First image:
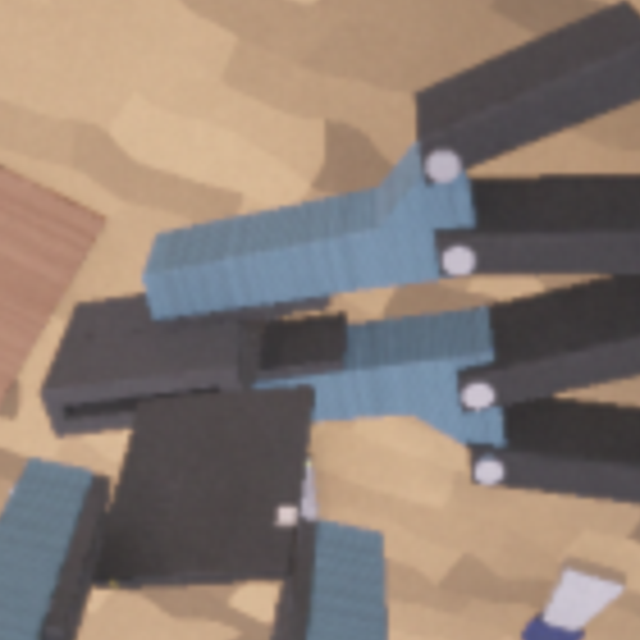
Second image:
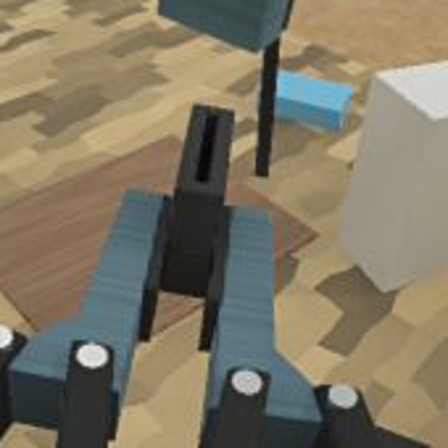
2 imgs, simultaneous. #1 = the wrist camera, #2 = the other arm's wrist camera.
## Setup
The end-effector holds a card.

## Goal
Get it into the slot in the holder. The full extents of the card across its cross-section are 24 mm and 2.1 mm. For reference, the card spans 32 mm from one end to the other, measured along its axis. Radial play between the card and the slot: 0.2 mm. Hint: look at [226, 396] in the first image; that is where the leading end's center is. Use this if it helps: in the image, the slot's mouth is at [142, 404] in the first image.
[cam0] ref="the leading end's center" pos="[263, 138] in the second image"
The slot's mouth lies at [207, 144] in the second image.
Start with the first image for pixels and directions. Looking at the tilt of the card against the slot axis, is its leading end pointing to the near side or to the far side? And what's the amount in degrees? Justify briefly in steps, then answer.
If it were straight, the card would be seen about 36° from end-on
It's seen about 43° from end-on
Its rear end leans 43 - 36 = 7° to the far side, so its leading end points to the near side
So: Near side, 7°
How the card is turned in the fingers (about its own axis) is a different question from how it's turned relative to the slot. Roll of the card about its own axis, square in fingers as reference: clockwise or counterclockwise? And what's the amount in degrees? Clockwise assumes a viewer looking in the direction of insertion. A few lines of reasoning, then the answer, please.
Across its leading end, its midline runs from [141, 404] to [314, 388]
Square in the fingers, that would run from [138, 378] to [314, 415]
So it's rolled about 23° counterclockwise
So: Counterclockwise, 23°
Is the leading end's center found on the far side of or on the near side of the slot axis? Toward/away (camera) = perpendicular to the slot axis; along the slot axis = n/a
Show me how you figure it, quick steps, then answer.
The first image: leading end at [226, 396], slot at [142, 404]
The second image: leading end at [263, 138], slot at [207, 144]
Let g be the gap along the axis, d the offset away from the first image's camera, and s the offset to the right in the first image
s ≈ 11.2 mm
In the first image it looks -4.2 mm out along the axis: 0.61 g + 0.79 d - 0.04 s = -4.2
In the second image it looks 8.8 mm across the axis (right is positive): -0.9 d - 0.44 s = 8.8
Solving: g = 13.6 mm, d = -15.3 mm
So: Near side
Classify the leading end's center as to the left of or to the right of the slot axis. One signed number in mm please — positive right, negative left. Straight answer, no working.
11.2
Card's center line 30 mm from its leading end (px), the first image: [191, 568]
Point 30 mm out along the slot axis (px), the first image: [102, 538]
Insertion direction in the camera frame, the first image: [0.15, -0.62, 0.77]
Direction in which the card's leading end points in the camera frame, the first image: [0.16, -0.70, 0.70]
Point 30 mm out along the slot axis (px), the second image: [231, 1]
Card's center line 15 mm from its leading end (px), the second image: [270, 55]
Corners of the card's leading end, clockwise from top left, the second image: [258, 105], [270, 106], [268, 178], [254, 177]
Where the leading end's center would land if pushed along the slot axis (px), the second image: [248, 204]
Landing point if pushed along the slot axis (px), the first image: [238, 340]
